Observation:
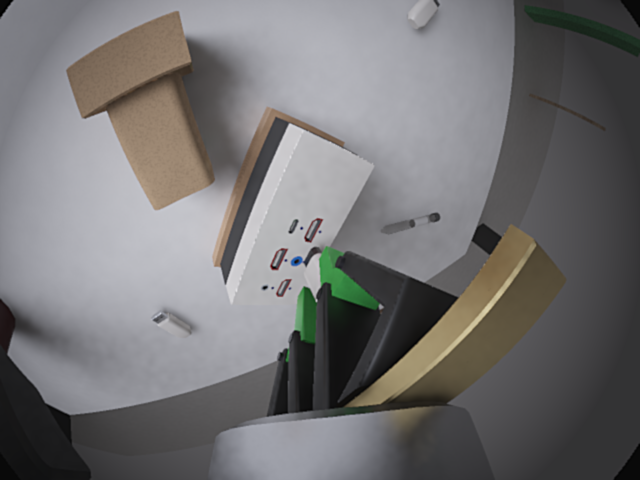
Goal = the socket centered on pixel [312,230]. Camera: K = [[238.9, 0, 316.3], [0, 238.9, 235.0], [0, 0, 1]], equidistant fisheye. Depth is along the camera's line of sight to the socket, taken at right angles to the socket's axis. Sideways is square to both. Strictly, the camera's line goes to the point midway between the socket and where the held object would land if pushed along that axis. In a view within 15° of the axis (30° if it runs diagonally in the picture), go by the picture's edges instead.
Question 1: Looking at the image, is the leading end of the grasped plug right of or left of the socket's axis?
Left
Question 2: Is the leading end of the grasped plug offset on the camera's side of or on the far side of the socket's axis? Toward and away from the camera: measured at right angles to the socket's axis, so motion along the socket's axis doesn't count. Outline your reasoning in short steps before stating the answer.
Tip at [310, 255], socket at [312, 230]
Gap along the axis ≈ 4.0 mm
Pushed straight in, it lands at [307, 251]
Its miss has a component of 13.9 px away from the camera
Scale that way ≈ 1.23 px/mm
Offset = 13.9 / 1.23 = 11.3 mm
So: Far side
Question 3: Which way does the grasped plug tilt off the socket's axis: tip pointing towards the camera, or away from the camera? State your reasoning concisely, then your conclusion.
If it were straight, the grasped plug would be seen about 48° from end-on
It's seen about 43° from end-on
Its tail end leans 48 - 43 = 5° towards the camera, so its tip points away from the camera
So: Away
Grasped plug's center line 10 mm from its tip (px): [316, 266]
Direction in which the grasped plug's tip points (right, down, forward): [-0.35, -0.54, 0.77]
